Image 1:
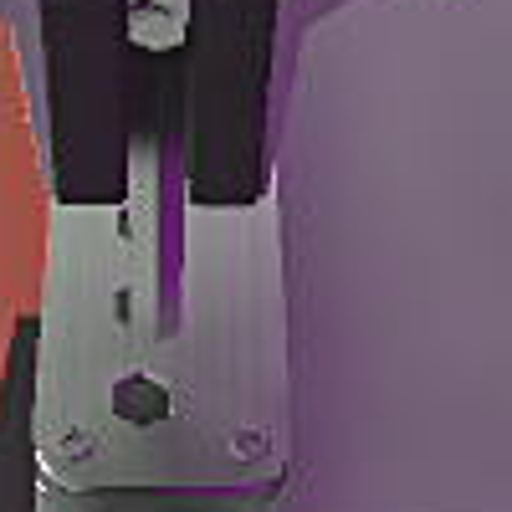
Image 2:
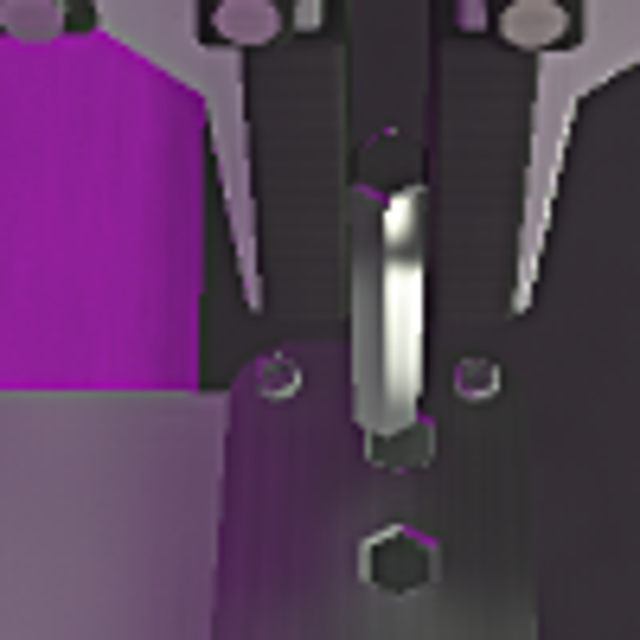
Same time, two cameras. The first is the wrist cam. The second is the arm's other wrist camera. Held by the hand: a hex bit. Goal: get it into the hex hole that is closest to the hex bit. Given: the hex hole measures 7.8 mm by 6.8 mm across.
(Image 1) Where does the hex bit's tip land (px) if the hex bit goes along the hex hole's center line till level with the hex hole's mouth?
(155, 376)
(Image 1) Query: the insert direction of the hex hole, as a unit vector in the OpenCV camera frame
[0.00, 0.64, 0.77]
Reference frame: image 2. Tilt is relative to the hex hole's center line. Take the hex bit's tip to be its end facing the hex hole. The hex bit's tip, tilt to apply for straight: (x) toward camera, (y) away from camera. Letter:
x
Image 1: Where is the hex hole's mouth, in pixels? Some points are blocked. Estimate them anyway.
(142, 398)
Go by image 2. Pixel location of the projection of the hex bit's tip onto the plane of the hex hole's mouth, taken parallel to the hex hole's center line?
(384, 466)
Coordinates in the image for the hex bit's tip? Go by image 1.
(156, 323)
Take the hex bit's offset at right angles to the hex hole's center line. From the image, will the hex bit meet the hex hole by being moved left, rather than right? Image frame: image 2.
No
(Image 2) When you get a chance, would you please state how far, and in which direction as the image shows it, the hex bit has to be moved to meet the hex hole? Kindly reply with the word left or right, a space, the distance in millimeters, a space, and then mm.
right 1.7 mm
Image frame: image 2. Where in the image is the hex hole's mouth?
(400, 439)
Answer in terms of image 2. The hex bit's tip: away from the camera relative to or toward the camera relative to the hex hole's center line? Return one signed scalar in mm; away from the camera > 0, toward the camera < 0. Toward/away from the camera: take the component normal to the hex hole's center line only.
-3.5
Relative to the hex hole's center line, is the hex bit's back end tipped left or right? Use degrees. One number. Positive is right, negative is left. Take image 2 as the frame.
0
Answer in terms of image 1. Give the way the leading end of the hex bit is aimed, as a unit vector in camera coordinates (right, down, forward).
[0.00, 0.72, 0.69]
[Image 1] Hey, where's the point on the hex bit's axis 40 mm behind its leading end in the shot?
(157, 68)
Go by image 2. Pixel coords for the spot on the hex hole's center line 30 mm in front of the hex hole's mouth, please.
(404, 274)
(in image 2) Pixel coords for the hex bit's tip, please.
(385, 407)
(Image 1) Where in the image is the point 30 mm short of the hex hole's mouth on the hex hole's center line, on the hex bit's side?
(142, 255)
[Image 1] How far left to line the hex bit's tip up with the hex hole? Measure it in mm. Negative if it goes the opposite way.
1.7
